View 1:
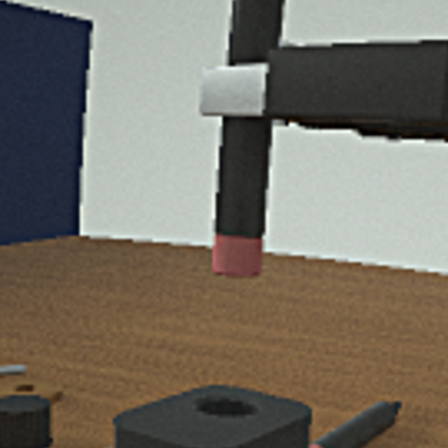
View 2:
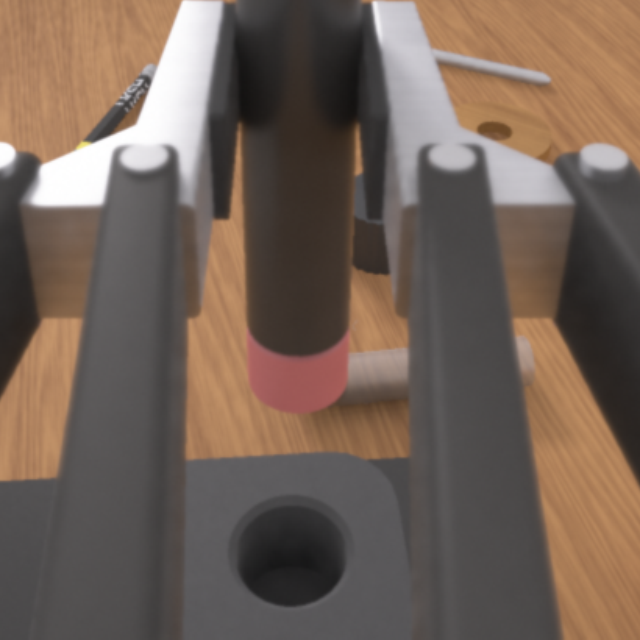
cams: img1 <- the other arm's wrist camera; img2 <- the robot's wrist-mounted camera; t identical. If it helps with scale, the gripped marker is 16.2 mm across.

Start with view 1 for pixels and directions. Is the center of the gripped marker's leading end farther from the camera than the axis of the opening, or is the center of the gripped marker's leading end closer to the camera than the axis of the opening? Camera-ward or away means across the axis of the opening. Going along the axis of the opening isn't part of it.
farther
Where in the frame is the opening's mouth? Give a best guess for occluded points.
[227, 405]
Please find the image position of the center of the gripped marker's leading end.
[236, 274]
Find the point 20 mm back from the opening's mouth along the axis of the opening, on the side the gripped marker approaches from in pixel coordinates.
[230, 347]
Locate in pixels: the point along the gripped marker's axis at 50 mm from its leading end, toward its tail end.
[247, 119]
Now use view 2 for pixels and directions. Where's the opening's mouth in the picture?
[291, 549]
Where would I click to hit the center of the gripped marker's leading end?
[298, 378]
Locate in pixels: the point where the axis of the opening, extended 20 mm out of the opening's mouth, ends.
[291, 477]
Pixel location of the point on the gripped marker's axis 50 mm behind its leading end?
[298, 119]
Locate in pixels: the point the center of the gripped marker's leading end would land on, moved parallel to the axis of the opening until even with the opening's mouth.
[297, 549]
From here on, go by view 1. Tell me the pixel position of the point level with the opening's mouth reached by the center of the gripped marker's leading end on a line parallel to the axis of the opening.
[230, 405]
